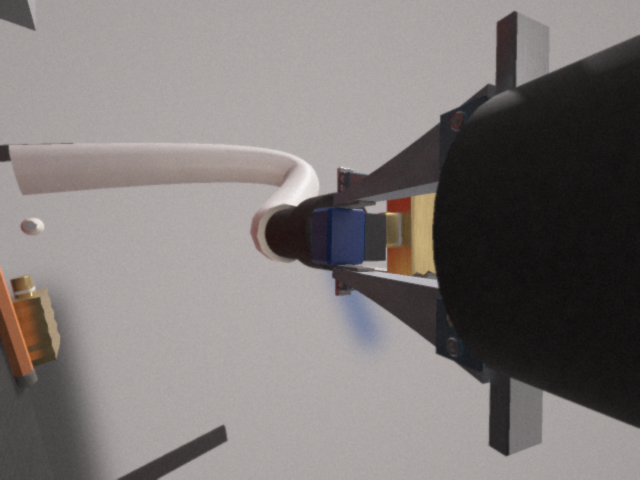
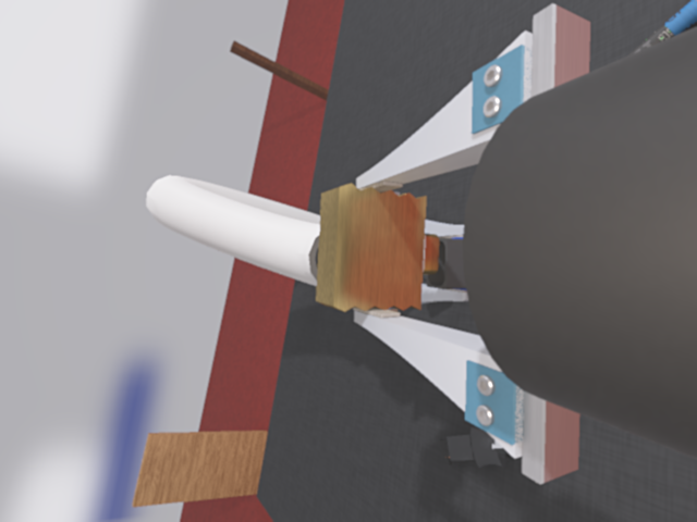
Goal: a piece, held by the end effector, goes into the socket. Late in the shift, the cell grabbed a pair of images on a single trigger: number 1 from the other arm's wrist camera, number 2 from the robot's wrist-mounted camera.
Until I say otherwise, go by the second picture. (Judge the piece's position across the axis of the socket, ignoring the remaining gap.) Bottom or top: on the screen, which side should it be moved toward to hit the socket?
bottom
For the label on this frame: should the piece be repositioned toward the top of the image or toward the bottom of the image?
Bottom
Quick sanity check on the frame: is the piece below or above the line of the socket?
Above
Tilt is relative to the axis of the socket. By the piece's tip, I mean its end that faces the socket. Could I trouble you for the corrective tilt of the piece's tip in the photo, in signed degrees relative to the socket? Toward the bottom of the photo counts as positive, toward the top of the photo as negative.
-2°
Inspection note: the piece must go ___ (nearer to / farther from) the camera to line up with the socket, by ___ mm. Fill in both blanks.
Farther from, 2 mm
